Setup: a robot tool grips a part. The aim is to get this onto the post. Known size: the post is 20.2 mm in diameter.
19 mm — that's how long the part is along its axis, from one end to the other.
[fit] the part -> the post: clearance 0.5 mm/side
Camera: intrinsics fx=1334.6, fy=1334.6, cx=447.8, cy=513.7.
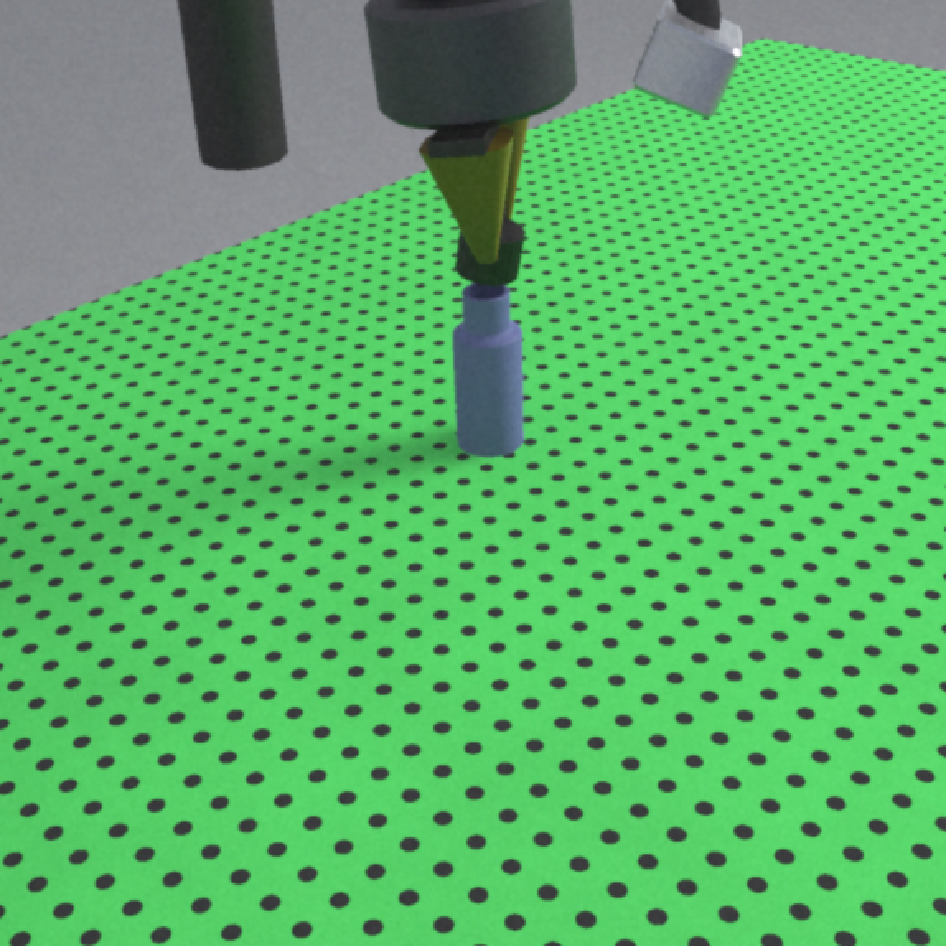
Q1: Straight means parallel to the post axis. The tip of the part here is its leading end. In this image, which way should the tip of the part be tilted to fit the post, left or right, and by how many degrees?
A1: Right, 9 degrees
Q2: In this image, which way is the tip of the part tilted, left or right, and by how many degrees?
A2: Left, 9 degrees
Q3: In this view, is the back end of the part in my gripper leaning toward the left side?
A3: No
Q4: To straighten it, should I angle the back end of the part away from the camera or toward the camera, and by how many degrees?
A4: Away from the camera, 3 degrees
